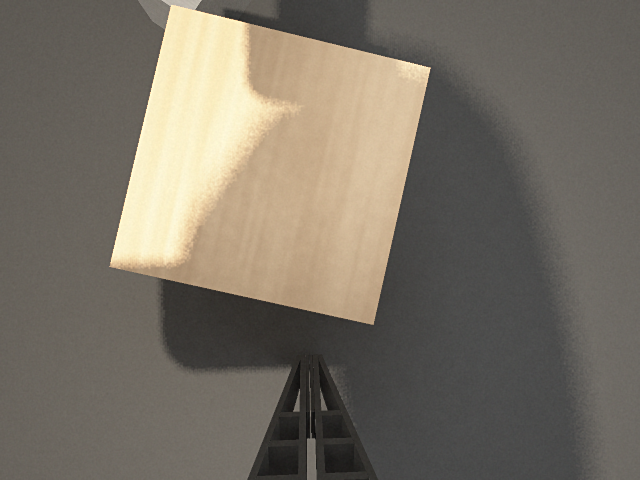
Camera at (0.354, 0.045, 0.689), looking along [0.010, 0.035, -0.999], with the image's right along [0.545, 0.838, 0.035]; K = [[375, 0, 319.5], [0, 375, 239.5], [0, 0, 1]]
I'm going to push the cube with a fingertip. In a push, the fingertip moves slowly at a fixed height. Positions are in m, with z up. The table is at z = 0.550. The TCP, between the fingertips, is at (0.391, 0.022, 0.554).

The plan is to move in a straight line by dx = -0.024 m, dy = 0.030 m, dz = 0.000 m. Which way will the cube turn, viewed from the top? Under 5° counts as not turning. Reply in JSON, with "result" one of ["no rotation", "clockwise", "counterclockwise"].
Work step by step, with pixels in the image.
The push goes from (309, 366) to (342, 264).
In the image, it goes mostly up.
The center of mass is at (281, 186). Projected to the push's height, it's at (286, 196).
The push's line passes right of the center of mass.
Pushing up, right of the center of mass, turns it counterclockwise.
Answer: {"result": "counterclockwise"}
